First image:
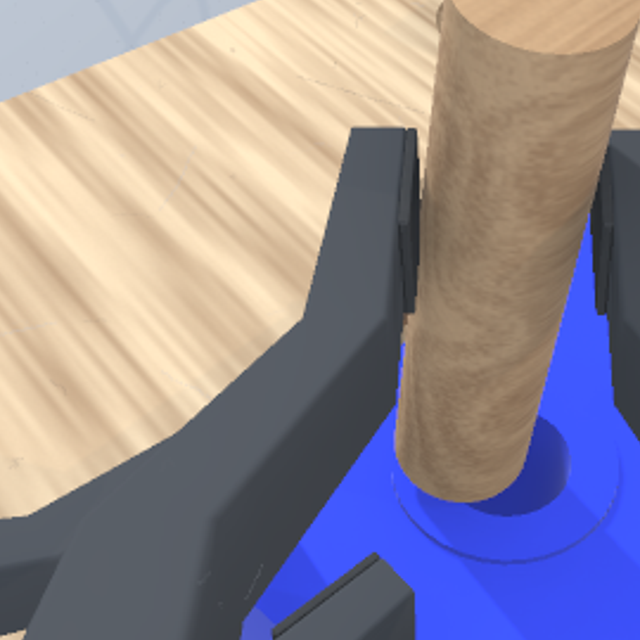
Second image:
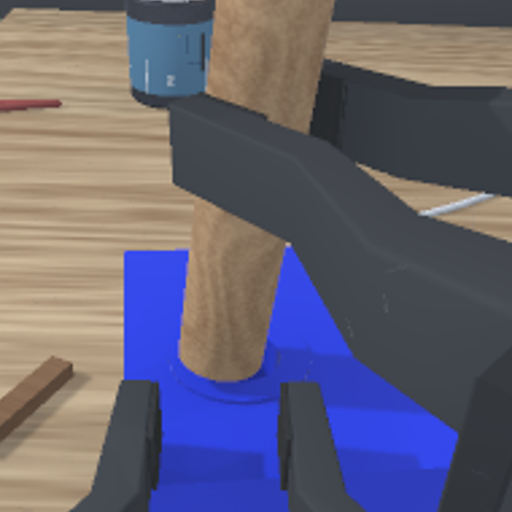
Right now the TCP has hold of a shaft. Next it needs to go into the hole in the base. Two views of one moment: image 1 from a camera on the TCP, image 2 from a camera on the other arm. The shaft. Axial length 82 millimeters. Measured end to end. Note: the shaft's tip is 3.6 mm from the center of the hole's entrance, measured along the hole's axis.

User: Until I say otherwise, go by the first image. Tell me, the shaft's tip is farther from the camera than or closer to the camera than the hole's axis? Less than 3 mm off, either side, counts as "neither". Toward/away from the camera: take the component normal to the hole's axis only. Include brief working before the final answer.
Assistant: The first image: tip at x=461, y=442, hole at x=505, y=459
The second image: tip at x=220, y=355, hole at x=239, y=355
Let g be the gap along the axis, d the offset away from the first image's camera, and s the offset to the right in the first image
s ≈ -6.6 mm
In the first image it looks 1.8 mm out along the axis: 0.59 g + 0.81 d + 0.02 s = 1.8
In the second image it looks -4.4 mm across the axis (right is positive): -0.73 d + 0.68 s = -4.4
Solving: g = 3.4 mm, d = -0.1 mm
Answer: neither
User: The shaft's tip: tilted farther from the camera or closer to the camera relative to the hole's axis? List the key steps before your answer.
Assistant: Tip at x=461, y=442
50 mm back along its center line: x=504, y=211
If it were straight, that would be at x=473, y=185
The difference has a component of 22.7 px closer to the camera
At about 5.85 px/mm, that's 22.7 / 5.85 = 3.9 mm
Its top leans asin(3.9 / 50) = 4° that way, so its tip points farther from the camera
Answer: farther
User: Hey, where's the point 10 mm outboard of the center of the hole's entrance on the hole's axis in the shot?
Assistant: x=509, y=417
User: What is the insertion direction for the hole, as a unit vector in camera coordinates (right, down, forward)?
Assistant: [-0.07, 0.73, 0.68]
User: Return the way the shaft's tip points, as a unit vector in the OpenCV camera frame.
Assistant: [-0.15, 0.66, 0.73]
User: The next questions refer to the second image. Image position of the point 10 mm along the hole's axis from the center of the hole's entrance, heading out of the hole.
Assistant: x=241, y=319
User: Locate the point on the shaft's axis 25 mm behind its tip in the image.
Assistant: x=235, y=256
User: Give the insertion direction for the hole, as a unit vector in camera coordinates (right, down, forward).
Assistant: [-0.03, 0.74, 0.67]
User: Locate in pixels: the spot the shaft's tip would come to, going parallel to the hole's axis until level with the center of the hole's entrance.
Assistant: x=220, y=367
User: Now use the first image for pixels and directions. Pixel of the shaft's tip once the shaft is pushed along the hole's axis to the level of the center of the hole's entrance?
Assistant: x=460, y=457
